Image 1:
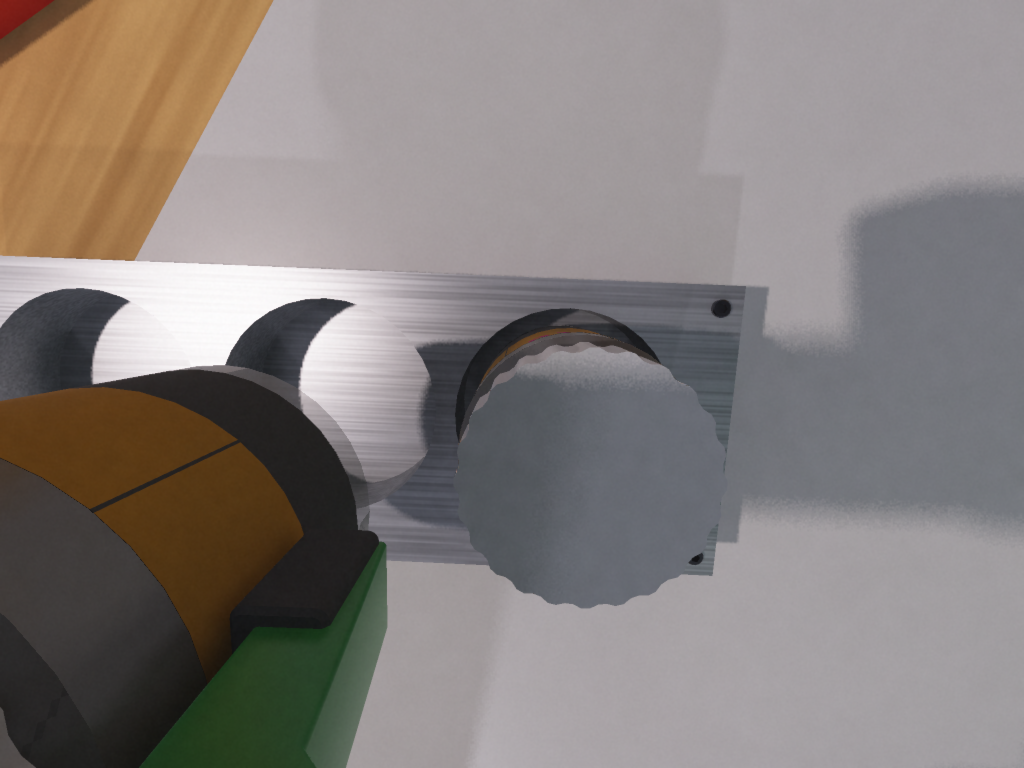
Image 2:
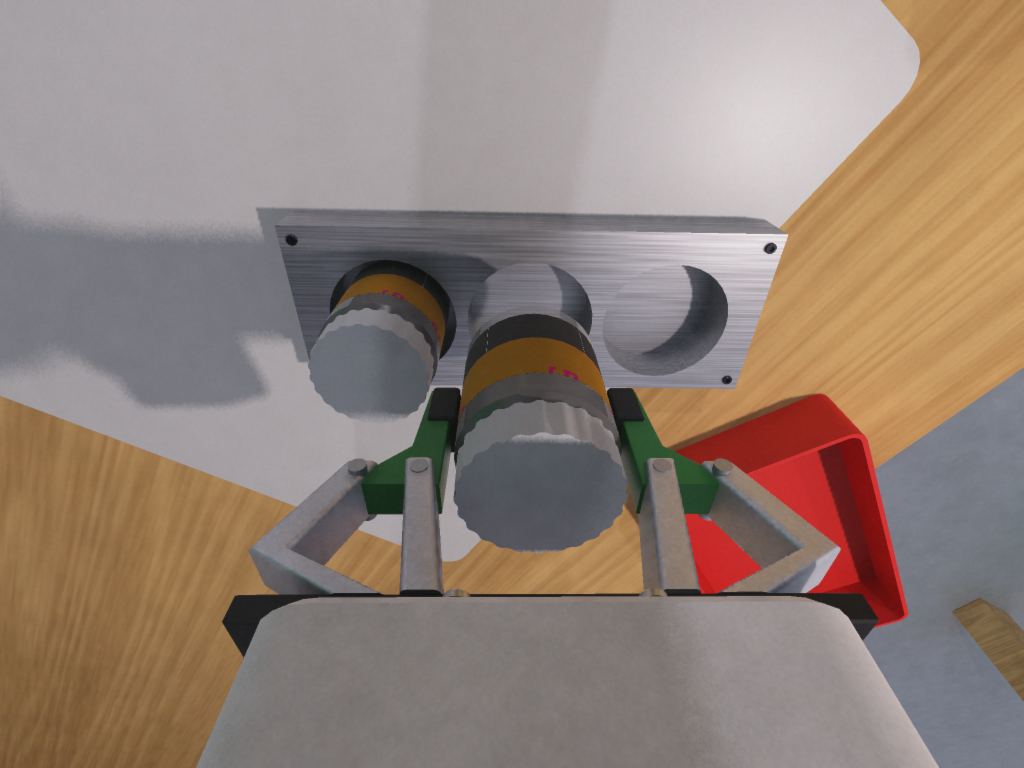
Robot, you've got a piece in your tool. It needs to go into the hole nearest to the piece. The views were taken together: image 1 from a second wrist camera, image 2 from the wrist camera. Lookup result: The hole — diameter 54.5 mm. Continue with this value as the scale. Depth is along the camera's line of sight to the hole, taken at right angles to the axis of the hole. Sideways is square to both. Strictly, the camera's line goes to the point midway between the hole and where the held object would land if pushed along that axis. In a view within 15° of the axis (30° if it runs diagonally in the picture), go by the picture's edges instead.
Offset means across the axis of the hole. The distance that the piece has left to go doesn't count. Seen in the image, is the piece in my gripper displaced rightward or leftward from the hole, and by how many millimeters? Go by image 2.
Leftward, 1 mm
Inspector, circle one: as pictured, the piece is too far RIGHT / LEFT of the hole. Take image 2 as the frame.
Left
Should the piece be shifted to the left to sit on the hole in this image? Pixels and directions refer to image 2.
No
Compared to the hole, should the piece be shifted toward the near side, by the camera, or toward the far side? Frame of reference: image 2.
Toward the far side, 6 mm.
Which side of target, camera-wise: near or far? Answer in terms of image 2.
Near.
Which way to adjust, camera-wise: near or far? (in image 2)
Far.
